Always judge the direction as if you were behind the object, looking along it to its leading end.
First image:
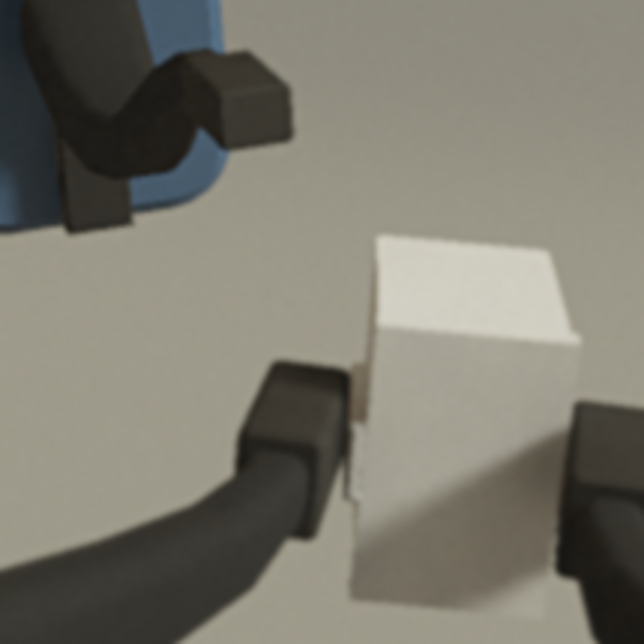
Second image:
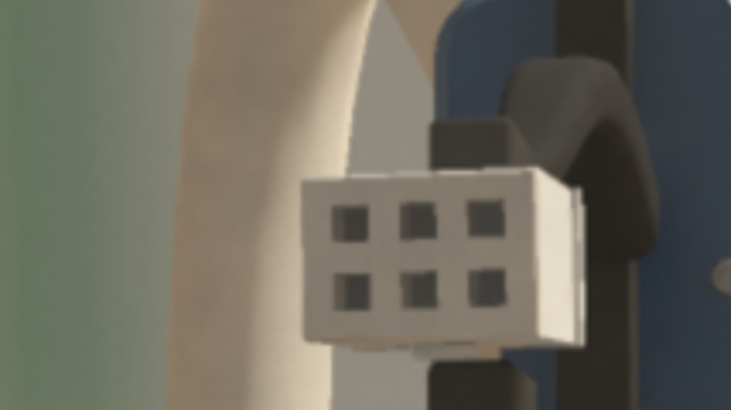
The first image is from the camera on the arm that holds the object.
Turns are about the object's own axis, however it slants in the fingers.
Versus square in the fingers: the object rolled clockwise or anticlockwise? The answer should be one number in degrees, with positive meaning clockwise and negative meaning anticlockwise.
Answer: 0
